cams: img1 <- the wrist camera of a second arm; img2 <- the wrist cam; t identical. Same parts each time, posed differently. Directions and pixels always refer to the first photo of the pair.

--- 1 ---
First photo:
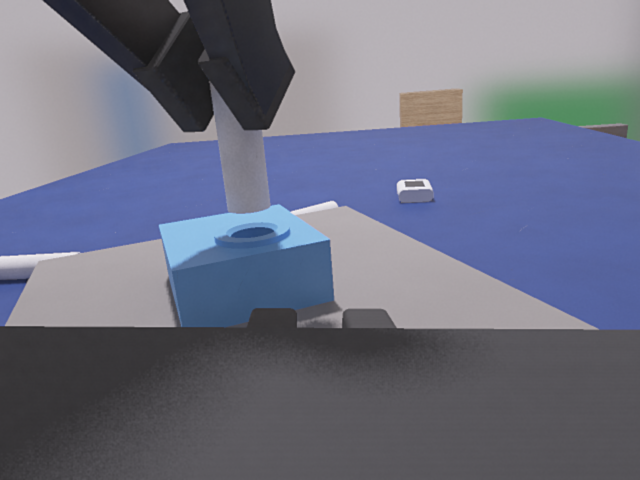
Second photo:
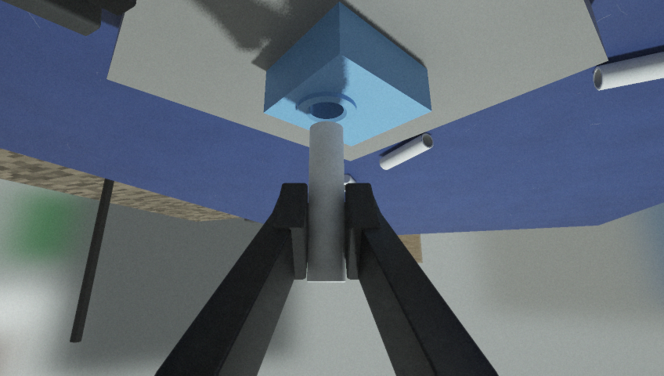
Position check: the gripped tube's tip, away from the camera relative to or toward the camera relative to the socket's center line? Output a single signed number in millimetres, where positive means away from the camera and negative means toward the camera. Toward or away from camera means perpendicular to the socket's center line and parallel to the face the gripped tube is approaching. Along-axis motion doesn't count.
0

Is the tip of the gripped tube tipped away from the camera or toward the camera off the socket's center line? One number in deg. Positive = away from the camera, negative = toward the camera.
0

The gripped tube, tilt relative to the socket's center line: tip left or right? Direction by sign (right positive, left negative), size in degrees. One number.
0

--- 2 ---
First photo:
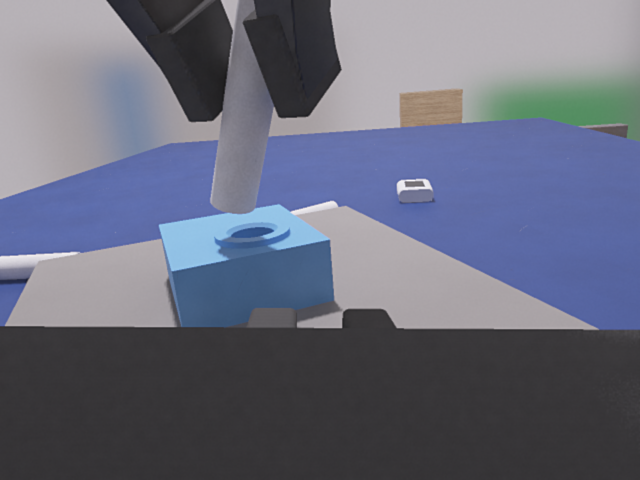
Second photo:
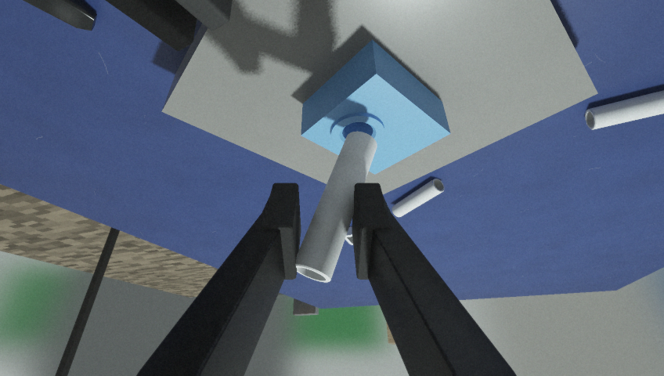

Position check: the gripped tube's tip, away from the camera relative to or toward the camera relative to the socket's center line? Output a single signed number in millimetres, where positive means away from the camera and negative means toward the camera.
-6

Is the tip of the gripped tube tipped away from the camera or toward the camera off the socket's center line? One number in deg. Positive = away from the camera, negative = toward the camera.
+13

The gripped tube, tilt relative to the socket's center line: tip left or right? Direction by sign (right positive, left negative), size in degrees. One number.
-15

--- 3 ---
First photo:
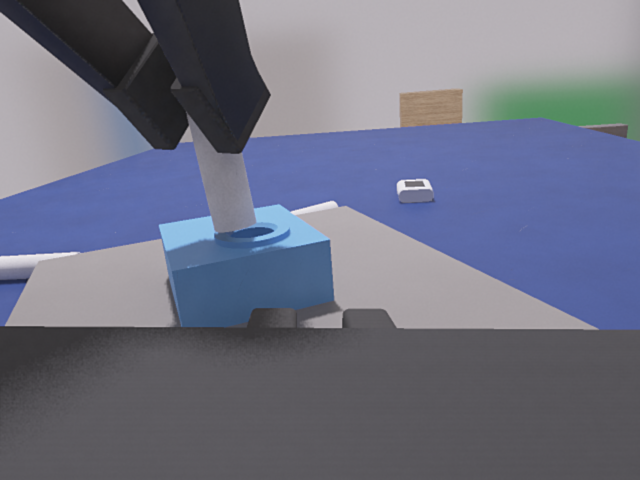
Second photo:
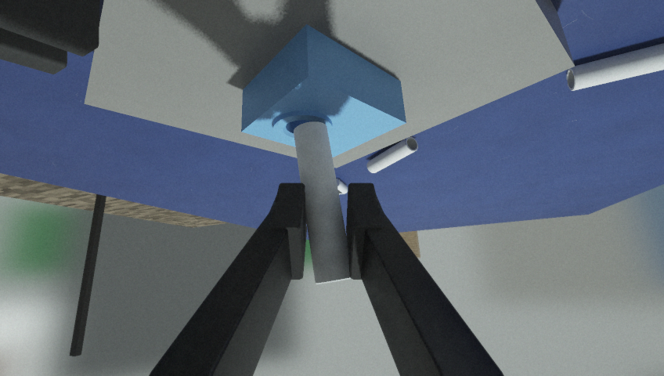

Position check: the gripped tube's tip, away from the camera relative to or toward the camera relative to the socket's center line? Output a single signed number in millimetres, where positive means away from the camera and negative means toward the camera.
-1

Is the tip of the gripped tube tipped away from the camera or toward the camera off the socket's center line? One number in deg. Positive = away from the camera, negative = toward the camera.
-4

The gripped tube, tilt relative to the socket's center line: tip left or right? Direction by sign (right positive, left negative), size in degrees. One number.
+5

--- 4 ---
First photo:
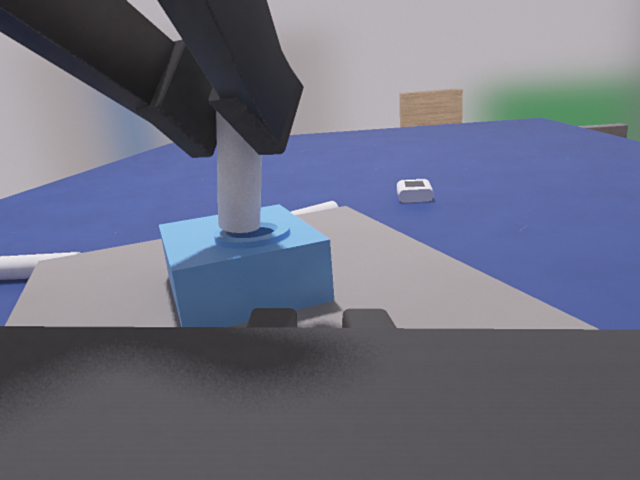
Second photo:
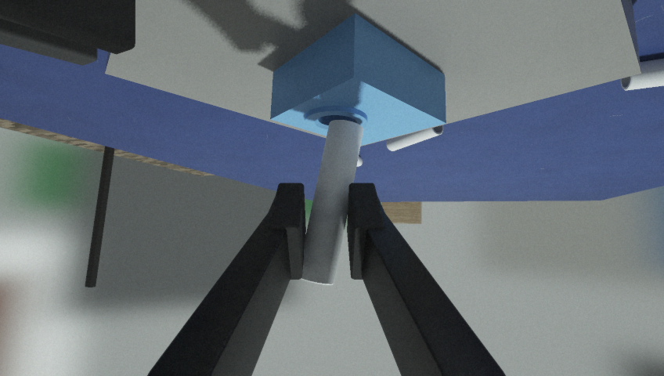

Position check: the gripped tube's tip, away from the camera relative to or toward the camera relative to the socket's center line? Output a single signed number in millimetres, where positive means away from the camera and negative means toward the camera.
+2

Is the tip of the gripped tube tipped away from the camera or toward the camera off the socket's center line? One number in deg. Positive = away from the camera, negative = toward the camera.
+6

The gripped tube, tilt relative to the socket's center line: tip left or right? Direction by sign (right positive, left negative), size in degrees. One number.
-7

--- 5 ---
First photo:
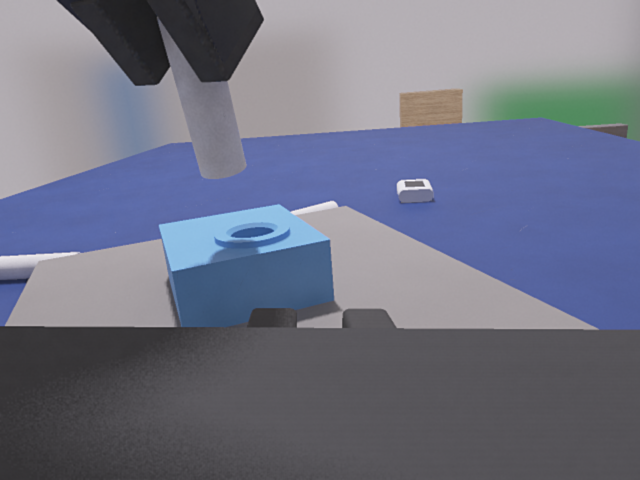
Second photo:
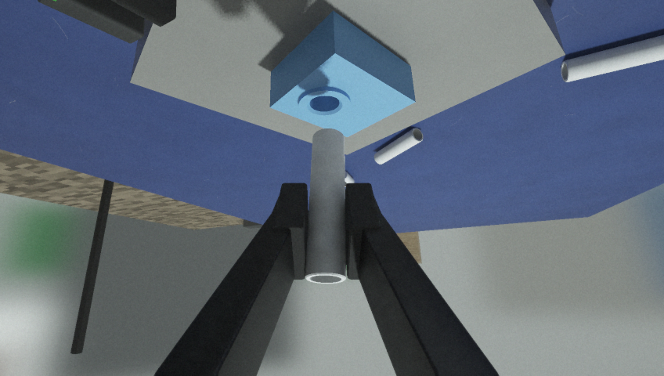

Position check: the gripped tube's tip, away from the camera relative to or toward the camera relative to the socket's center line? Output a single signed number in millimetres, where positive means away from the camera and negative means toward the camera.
-7

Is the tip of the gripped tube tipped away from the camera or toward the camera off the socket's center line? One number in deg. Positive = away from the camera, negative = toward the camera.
+12

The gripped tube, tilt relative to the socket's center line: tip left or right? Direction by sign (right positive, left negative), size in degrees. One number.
+6

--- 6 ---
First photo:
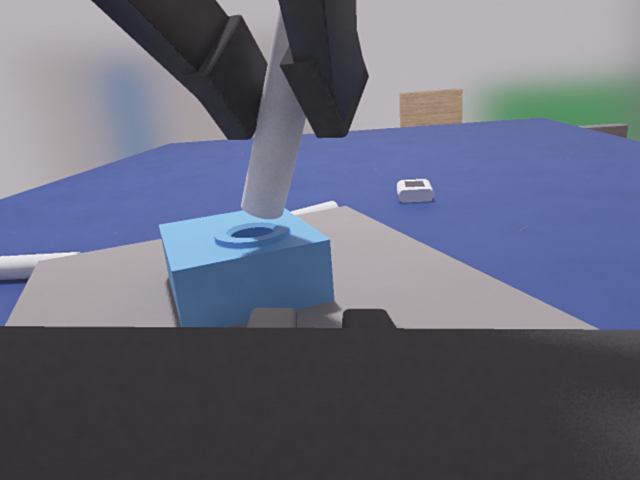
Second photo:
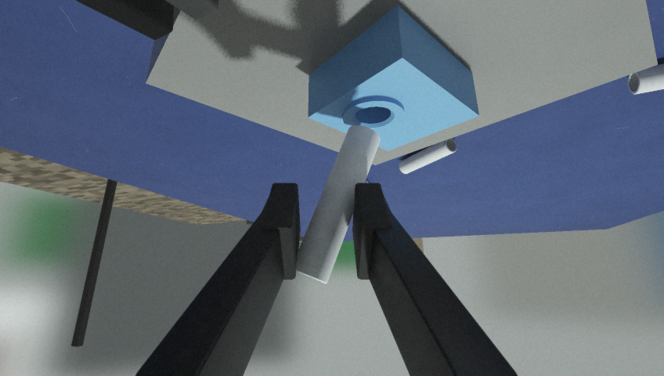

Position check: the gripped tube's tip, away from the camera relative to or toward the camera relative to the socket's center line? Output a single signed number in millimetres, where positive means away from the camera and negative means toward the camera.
-1

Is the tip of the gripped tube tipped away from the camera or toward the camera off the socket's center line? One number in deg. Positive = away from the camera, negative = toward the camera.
+14

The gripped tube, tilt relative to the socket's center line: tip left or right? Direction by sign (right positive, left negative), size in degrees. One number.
-17
